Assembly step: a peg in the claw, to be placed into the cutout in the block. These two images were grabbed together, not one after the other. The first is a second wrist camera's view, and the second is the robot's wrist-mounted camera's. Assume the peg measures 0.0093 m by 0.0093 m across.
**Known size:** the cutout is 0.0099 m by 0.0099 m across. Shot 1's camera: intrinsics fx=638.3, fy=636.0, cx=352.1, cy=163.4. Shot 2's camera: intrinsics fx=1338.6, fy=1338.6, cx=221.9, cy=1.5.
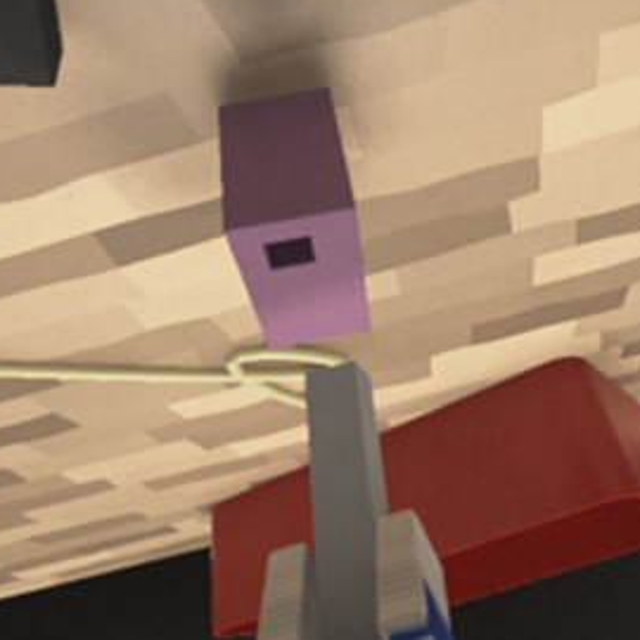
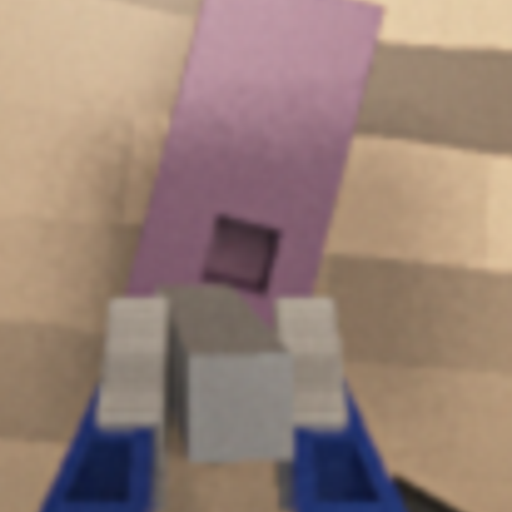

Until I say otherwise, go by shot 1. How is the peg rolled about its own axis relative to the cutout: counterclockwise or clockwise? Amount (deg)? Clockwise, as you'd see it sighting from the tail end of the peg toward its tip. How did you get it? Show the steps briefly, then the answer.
Across its tip, its midline runs from [313, 380] to [362, 368]
Matched to the cutout, that would run from [312, 378] to [364, 371]
So it's rolled about 15° counterclockwise
=> counterclockwise, 15°
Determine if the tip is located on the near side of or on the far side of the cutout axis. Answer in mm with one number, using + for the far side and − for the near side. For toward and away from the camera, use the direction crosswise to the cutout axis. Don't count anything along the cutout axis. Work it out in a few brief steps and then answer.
Tip at [338, 374], cutout at [290, 254]
Gap along the axis ≈ 31.3 mm
Pushed straight in, it lands at [315, 233]
Its miss has a component of 16.2 px to the near side
Scale that way ≈ 2.74 px/mm
Offset = 16.2 / 2.74 = 5.9 mm
=> -5.9
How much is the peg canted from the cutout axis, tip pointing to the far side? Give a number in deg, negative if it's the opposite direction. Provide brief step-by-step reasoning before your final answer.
If it were straight, the peg would be seen about 66° from end-on
It's seen about 70° from end-on
Its tail end leans 70 - 66 = 4° to the far side, so its tip points to the near side
=> -4
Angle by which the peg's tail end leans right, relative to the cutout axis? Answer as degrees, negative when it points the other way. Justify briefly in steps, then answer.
Tip at [338, 374]
30 mm back along its center line: [357, 573]
If it were straight, that would be at [369, 569]
The difference has a component of 12.5 px left
At about 6.84 px/mm, that's 12.5 / 6.84 = 1.8 mm
Its tail end leans asin(1.8 / 30) = 3° that way, so its tip points right
=> -3
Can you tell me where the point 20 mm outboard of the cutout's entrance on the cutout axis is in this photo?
[300, 337]
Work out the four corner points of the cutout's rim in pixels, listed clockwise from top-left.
[263, 245], [310, 236], [315, 262], [271, 270]
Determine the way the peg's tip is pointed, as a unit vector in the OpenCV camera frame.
[-0.11, -0.78, 0.62]
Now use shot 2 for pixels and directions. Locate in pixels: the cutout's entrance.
[241, 255]
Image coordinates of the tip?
[193, 322]
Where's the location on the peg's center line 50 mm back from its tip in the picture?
[240, 406]
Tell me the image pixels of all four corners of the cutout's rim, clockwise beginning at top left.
[217, 215], [281, 231], [265, 296], [201, 279]
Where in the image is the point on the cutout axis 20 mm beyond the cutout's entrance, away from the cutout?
[247, 277]
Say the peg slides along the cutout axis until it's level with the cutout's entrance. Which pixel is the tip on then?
[192, 281]
